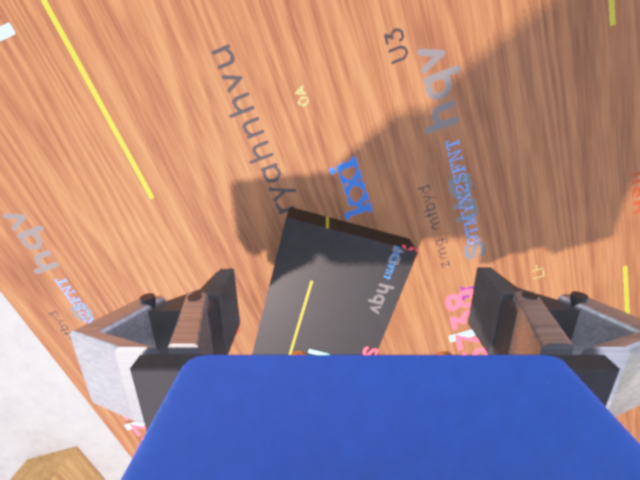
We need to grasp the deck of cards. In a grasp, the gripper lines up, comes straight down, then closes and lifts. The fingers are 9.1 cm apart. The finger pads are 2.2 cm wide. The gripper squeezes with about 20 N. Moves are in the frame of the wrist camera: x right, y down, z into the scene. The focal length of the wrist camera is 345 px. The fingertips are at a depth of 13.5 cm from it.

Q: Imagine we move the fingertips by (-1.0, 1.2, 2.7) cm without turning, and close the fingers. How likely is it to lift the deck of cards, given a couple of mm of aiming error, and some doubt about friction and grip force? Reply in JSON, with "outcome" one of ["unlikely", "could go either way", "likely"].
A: {"outcome": "could go either way"}

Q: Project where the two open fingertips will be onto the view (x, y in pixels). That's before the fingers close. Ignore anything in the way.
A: (230, 313) and (424, 313)

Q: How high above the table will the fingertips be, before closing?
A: 1.4 cm
